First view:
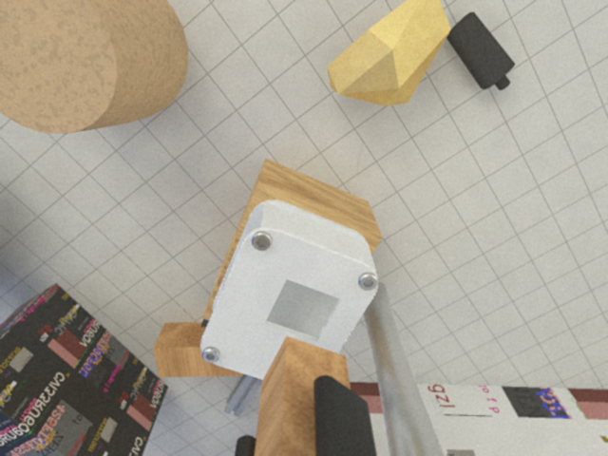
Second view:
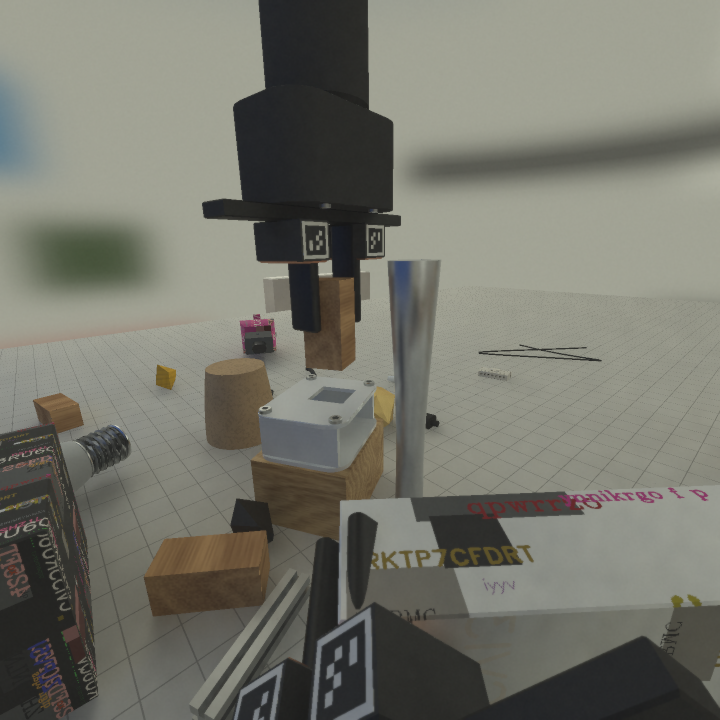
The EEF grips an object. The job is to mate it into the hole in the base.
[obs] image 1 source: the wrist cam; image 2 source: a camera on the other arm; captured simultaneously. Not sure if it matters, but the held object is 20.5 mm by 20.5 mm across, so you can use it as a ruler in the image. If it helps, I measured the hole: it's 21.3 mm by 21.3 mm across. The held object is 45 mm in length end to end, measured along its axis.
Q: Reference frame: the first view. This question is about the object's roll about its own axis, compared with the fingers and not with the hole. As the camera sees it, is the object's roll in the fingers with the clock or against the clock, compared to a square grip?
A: against the clock

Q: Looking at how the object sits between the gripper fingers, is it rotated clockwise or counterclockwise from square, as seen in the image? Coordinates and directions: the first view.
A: Counterclockwise

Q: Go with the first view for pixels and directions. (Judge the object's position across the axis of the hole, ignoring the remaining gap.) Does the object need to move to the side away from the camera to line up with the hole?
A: No

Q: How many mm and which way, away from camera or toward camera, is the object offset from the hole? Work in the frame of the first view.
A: 6.7 mm away from the camera.

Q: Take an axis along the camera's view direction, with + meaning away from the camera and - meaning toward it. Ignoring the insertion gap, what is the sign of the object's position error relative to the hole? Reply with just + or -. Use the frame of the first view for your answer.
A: +
